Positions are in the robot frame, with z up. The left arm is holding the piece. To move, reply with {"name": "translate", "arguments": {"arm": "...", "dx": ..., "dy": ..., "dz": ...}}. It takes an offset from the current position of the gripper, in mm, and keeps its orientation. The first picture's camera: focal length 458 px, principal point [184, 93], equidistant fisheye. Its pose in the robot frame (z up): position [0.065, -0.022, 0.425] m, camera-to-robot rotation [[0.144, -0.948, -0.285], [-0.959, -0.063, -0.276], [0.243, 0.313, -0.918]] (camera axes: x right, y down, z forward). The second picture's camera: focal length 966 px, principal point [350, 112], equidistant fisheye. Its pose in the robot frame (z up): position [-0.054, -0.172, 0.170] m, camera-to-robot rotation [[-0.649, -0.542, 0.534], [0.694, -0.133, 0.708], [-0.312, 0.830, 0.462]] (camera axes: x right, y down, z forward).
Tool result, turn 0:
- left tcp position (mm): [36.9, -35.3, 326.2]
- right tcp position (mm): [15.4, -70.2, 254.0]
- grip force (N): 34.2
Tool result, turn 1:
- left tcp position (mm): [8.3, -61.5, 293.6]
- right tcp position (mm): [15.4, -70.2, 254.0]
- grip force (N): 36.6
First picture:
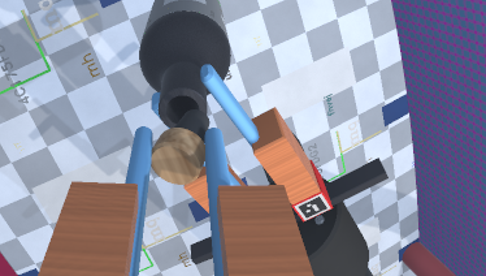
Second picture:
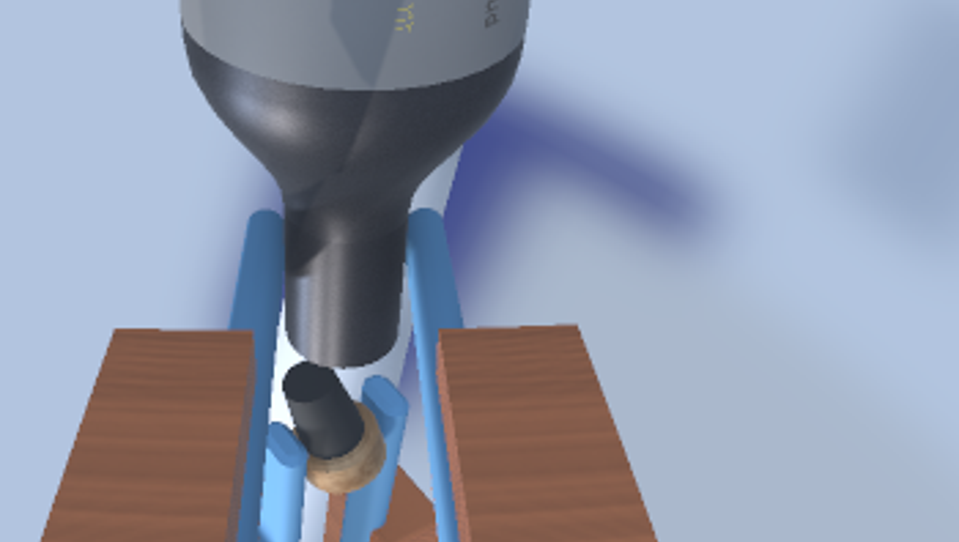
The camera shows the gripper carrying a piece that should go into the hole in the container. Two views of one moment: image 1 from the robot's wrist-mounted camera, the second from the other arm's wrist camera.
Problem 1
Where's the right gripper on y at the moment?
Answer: -70.2 mm
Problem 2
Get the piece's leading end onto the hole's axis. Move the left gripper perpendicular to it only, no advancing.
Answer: {"name": "translate", "arguments": {"arm": "left", "dx": -2.7, "dy": 4.5, "dz": -1.6}}
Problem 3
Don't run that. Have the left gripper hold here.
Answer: {"name": "translate", "arguments": {"arm": "left", "dx": 0.0, "dy": 0.0, "dz": 0.0}}
